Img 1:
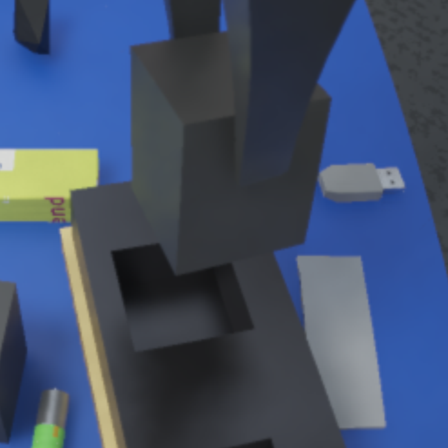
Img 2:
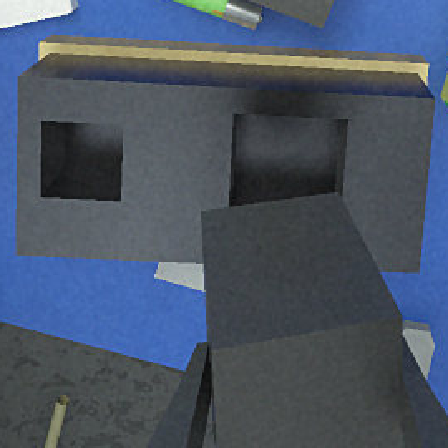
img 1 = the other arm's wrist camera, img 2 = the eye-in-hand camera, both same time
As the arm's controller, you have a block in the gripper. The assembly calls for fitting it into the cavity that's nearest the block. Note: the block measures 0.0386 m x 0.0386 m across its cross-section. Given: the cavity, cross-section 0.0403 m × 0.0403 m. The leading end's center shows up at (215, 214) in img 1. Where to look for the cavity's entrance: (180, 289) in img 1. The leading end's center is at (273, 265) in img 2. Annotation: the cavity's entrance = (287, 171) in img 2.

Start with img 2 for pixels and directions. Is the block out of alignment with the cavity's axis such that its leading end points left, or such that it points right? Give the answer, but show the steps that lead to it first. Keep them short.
Leading end at (273, 265)
30 mm back along its center line: (294, 349)
If it were straight, that would be at (270, 348)
The difference has a component of 23.7 px right
At about 4.33 px/mm, that's 23.7 / 4.33 = 5.5 mm
Its tail end leans asin(5.5 / 30) = 11° that way, so its leading end points left
So: Left

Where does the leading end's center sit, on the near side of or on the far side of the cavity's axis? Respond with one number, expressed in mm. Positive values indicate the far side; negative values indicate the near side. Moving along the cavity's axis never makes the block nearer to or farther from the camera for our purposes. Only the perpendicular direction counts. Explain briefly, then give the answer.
Img 2: leading end at (273, 265), cavity at (287, 171)
Img 1: leading end at (215, 214), cavity at (180, 289)
Let g be the gap along the axis, d the offset away from img 2's camera, and s the offset to the right in img 2
s ≈ -4.1 mm
In img 2 it looks 24.6 mm out along the axis: 0.45 g + 0.89 d + 0.02 s = 24.6
In img 1 it looks 6.6 mm across the axis (right is positive): 0.91 d - 0.42 s = 6.6
Solving: g = 44.2 mm, d = 5.4 mm
So: 5.4

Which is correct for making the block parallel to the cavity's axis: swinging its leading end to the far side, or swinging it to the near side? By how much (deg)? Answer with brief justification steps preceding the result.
Leading end at (273, 265)
30 mm back along its center line: (294, 349)
If it were straight, that would be at (270, 348)
The difference has a component of 2.3 px to the far side
At about 3.98 px/mm, that's 2.3 / 3.98 = 0.6 mm
Its tail end leans asin(0.6 / 30) = 1° that way, so its leading end points to the near side
So: 1° to the far side

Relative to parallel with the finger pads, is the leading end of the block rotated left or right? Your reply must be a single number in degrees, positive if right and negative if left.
-11

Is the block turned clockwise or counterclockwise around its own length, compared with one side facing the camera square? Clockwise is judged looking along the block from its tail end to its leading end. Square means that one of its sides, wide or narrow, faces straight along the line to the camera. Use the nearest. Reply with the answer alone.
Clockwise

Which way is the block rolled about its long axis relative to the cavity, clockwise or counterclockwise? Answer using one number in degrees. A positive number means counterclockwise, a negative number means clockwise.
5

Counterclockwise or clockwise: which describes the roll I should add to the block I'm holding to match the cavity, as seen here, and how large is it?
Clockwise, 5°.

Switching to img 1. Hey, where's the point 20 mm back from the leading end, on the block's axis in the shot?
(220, 159)

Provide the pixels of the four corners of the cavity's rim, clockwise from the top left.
(110, 250), (220, 232), (254, 329), (135, 351)

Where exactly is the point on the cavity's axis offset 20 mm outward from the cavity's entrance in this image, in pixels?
(186, 255)

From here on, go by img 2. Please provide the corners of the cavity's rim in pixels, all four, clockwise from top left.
(233, 113), (348, 119), (340, 227), (227, 222)

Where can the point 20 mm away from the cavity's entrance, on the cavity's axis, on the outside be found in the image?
(287, 201)

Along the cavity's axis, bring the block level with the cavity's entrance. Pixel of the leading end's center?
(275, 185)

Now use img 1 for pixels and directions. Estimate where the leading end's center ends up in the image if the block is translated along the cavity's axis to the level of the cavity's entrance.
(199, 295)

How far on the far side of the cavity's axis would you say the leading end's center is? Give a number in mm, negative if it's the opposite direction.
-1.3

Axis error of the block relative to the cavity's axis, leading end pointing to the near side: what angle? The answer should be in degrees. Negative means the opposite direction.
10

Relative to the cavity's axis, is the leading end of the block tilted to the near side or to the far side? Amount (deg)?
10° to the near side
